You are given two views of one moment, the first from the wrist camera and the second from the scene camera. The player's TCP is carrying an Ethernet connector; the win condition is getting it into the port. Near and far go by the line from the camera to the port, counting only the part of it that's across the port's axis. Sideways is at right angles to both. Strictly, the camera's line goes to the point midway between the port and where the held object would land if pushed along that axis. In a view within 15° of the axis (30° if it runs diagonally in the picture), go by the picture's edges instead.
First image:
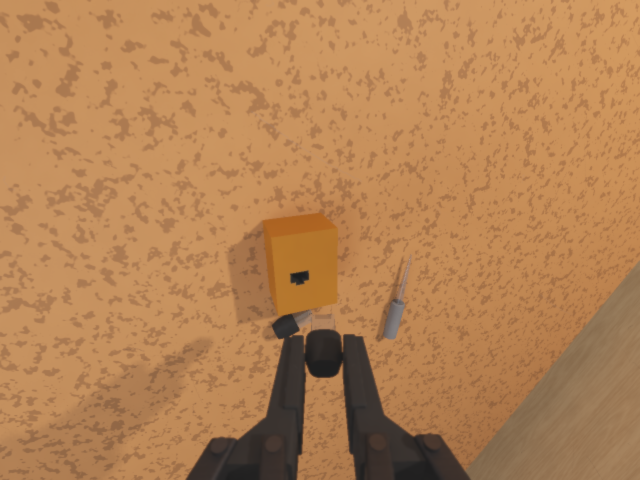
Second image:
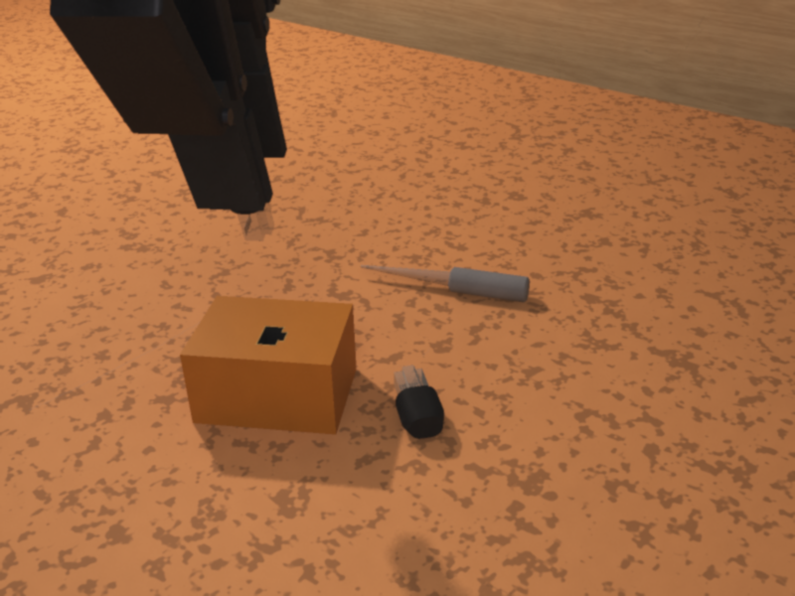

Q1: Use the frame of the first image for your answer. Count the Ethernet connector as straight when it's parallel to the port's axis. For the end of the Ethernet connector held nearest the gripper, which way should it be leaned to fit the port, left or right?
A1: right
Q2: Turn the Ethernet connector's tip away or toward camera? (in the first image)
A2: toward
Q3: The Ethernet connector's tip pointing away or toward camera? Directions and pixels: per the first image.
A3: away
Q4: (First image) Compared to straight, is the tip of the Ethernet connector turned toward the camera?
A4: No
